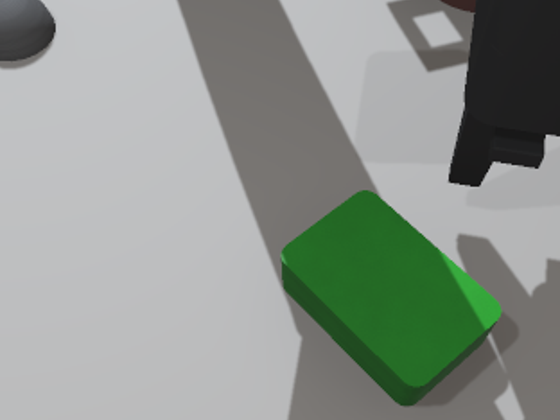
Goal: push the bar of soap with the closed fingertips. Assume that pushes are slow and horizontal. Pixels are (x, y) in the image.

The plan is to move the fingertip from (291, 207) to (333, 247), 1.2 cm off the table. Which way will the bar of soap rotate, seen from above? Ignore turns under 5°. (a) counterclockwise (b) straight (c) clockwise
b
